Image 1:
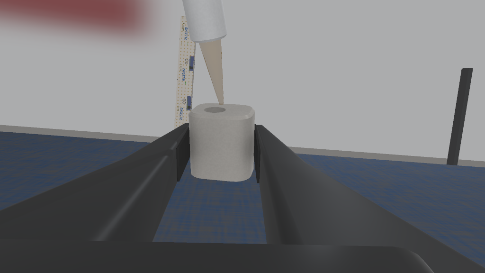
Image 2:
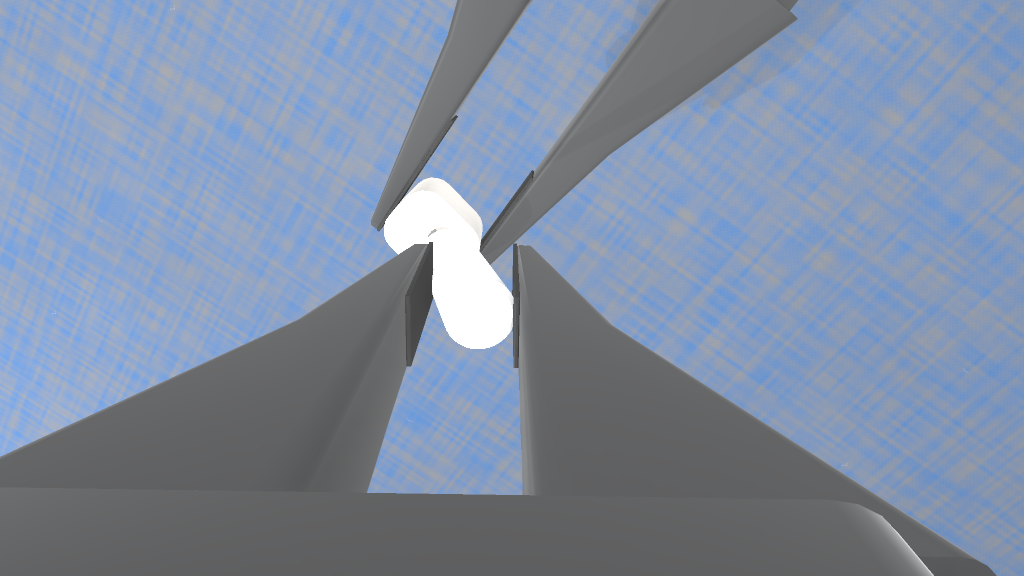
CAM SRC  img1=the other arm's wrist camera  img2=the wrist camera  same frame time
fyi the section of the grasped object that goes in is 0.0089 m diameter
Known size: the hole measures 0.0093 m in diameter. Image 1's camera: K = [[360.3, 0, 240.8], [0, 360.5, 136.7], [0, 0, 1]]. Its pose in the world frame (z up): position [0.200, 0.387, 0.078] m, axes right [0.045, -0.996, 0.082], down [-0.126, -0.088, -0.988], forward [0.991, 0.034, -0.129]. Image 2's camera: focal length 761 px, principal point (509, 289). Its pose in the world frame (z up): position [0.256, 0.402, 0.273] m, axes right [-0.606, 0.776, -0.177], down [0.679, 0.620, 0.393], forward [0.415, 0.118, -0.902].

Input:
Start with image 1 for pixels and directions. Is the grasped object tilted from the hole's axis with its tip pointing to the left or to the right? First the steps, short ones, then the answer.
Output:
Tip at (221, 104)
30 mm back along its center line: (208, 31)
If it were straight, that would be at (220, 28)
The difference has a component of 12.8 px to the left
At about 2.61 px/mm, that's 12.8 / 2.61 = 4.9 mm
Its rear end leans asin(4.9 / 30) = 9° that way, so its tip points to the right
=> right
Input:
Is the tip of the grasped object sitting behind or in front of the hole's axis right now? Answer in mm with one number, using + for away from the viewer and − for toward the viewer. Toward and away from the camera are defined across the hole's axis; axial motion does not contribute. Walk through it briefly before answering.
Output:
Image 1: tip at (221, 104), hole at (214, 109)
Image 2: tip at (435, 235), hole at (442, 242)
Let g be the gap along the axis, d the offset away from image 1's camera, and s the offset to the right in image 1
s ≈ 2.9 mm
In image 1 it looks 2.3 mm out along the axis: 0.97 g + 0.26 d = 2.3
In image 2 it looks -1.4 mm out along the axis: 0.24 g + 0.95 d - 0.18 s = -1.4
Solving: g = 2.8 mm, d = -1.6 mm
=> -1.6
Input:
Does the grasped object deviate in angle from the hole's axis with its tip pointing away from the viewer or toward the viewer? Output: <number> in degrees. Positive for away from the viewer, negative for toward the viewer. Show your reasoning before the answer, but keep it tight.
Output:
If it were straight, the grasped object would be seen about 76° from end-on
It's seen about 69° from end-on
Its rear end leans 76 - 69 = 7° toward the viewer, so its tip points away from the viewer
=> 7
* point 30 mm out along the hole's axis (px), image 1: (213, 36)
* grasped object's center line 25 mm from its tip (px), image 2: (446, 254)
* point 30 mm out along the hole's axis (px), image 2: (432, 268)
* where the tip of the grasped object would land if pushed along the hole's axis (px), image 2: (436, 232)
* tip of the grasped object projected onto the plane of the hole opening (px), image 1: (221, 110)
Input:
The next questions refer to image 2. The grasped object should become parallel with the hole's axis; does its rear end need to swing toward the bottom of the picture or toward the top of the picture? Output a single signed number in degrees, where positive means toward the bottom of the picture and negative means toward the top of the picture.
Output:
1
